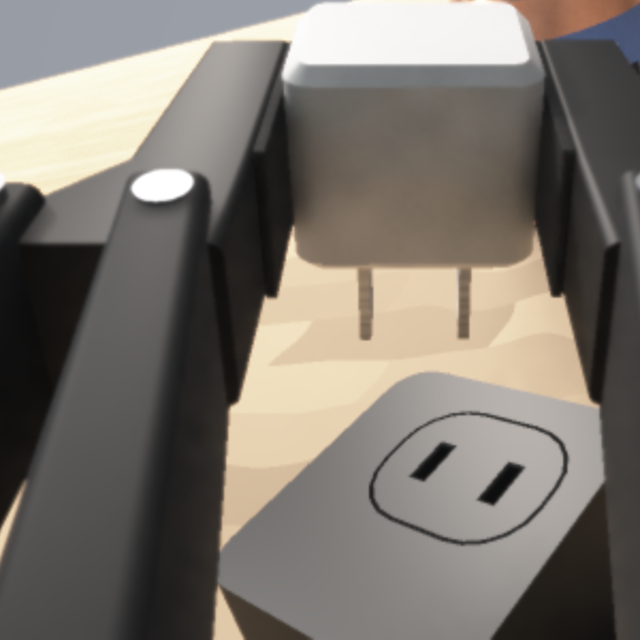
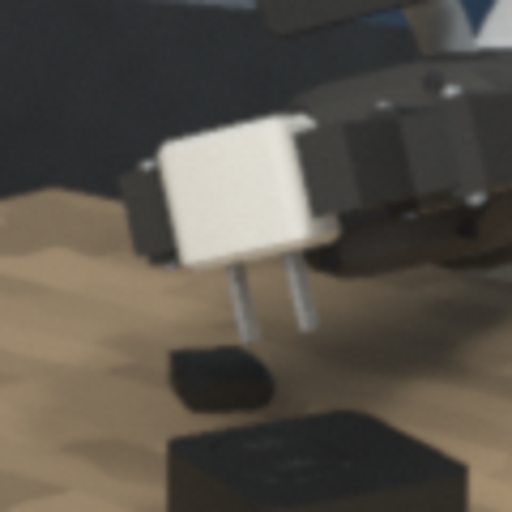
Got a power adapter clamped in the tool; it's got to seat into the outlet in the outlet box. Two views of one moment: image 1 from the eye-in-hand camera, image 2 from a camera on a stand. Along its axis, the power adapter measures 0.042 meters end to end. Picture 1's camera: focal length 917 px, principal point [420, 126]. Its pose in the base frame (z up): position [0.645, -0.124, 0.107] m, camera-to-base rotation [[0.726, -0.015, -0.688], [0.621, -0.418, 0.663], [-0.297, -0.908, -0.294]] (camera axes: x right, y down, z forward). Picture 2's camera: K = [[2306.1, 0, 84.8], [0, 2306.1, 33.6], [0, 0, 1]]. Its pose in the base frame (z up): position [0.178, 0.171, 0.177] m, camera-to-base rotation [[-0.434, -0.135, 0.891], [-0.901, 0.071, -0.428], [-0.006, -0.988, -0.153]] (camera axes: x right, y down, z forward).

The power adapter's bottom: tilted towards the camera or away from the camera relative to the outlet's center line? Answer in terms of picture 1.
away
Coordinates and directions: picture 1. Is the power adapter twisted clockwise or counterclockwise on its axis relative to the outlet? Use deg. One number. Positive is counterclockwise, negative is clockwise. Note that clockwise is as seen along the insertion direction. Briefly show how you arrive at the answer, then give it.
Across its bottom, its midline runs from [361, 326] to [467, 325]
Matched to the outlet, that would run from [374, 304] to [457, 348]
So it's rolled about 40° counterclockwise
Answer: 40
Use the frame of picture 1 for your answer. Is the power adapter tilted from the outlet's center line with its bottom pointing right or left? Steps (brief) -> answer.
Bottom at [414, 325]
30 mm back along its center line: [414, 124]
If it were straight, that would be at [342, 120]
The difference has a component of 64.9 px right
At about 8.26 px/mm, that's 64.9 / 8.26 = 7.9 mm
Its top leans asin(7.9 / 30) = 15° that way, so its bottom points left
Answer: left
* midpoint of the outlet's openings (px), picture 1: [466, 471]
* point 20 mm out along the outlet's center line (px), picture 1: [424, 353]
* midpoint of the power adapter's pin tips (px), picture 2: [281, 336]
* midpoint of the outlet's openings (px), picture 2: [280, 455]
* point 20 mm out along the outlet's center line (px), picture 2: [280, 358]
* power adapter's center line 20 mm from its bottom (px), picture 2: [258, 237]
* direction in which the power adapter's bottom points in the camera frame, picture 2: [0.21, 0.97, -0.11]
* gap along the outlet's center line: 24.4 mm
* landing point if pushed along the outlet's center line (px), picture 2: [280, 454]
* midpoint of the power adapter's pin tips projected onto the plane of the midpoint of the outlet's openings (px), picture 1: [466, 472]
